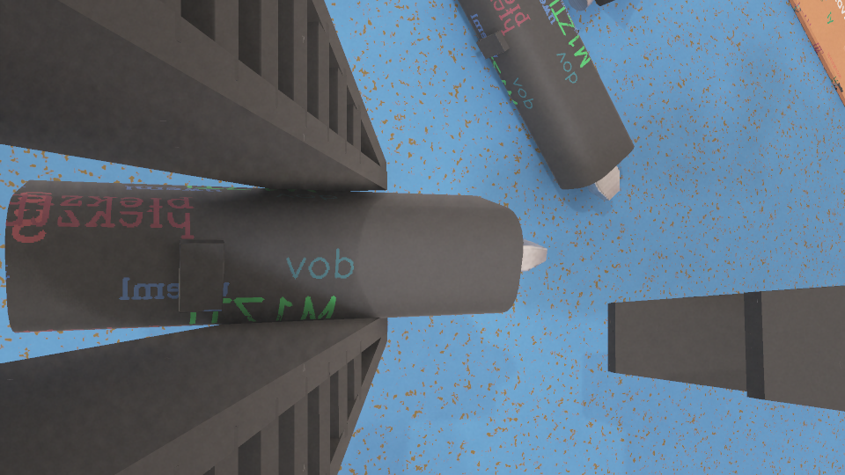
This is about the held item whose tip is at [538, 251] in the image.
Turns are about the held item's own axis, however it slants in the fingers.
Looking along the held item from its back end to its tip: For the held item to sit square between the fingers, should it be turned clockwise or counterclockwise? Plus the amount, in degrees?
14° counterclockwise

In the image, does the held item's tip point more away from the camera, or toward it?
away
